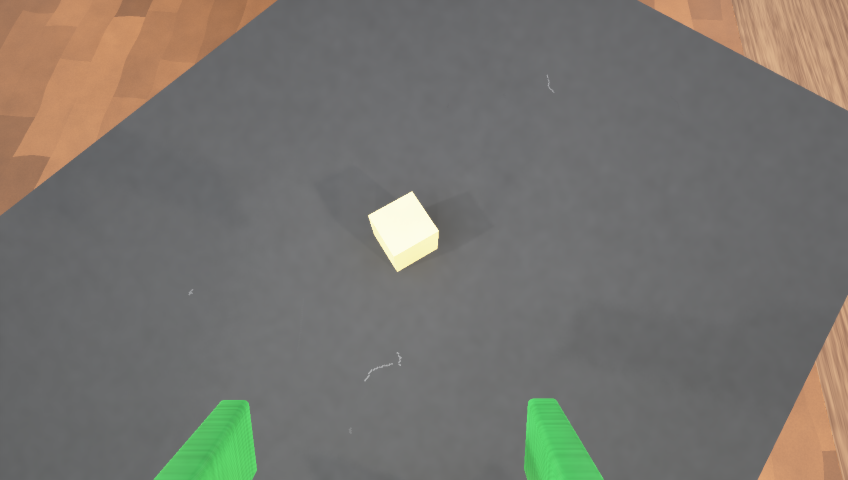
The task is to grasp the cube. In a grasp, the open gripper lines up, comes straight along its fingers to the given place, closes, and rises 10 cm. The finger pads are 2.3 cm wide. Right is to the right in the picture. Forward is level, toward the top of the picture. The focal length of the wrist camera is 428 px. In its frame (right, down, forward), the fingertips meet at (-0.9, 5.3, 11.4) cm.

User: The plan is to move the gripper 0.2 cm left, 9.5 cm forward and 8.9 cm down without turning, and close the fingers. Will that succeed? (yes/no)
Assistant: yes

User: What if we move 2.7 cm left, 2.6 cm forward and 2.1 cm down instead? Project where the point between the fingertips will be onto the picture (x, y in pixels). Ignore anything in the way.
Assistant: (317, 345)

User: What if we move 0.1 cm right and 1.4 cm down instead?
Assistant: (397, 433)

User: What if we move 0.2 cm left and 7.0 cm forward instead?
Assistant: (388, 199)

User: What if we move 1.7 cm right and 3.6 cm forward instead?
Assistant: (450, 303)

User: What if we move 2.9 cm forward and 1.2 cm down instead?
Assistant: (395, 333)

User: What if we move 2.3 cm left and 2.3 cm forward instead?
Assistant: (312, 349)

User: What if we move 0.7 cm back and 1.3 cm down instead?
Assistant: (392, 460)
